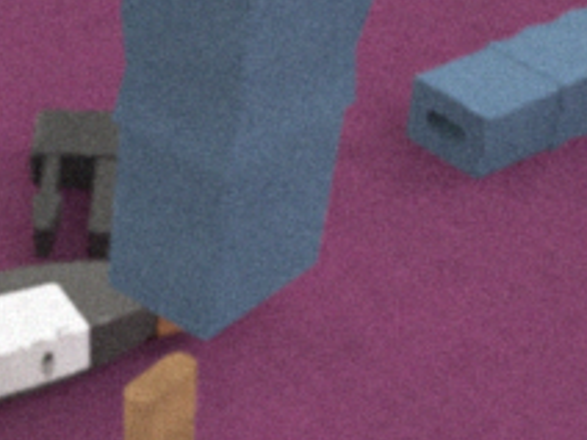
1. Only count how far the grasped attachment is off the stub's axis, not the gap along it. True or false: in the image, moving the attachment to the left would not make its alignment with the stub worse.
True

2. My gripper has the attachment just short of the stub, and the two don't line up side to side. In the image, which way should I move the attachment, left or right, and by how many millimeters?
Left, 6 mm

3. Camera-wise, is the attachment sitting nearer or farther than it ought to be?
farther

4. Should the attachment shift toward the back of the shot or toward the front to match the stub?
Toward the front

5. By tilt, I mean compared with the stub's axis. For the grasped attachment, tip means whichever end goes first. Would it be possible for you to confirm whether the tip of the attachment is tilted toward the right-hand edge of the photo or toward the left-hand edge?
It is tilted toward the left-hand edge.

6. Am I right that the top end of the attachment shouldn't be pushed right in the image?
Yes

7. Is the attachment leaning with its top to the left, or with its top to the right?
Top to the right
